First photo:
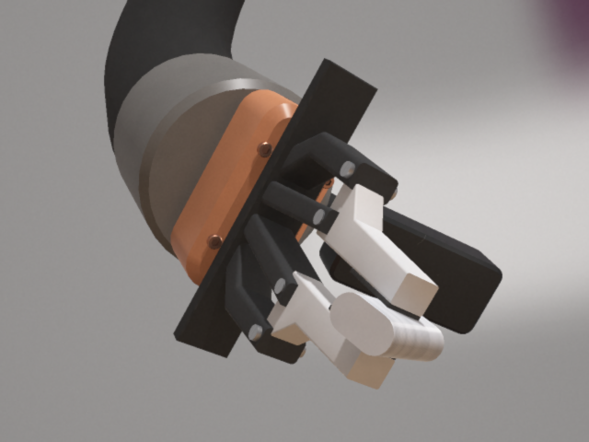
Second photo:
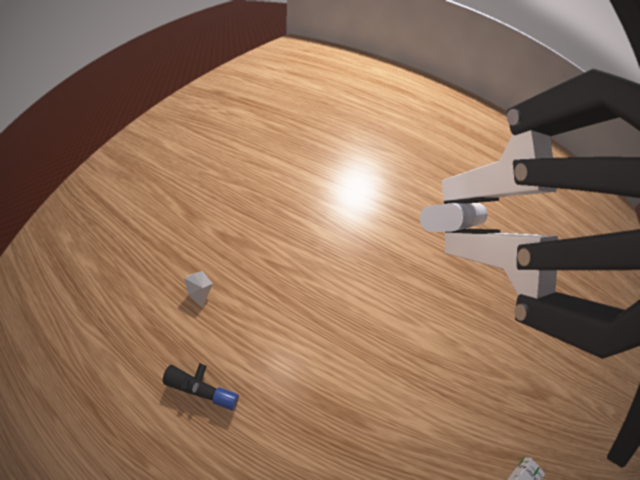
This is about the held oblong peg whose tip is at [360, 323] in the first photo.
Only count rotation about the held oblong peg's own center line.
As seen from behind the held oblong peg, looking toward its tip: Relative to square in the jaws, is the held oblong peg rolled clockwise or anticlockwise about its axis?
Anticlockwise

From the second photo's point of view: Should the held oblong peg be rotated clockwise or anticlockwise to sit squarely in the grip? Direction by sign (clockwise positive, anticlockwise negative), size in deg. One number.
2
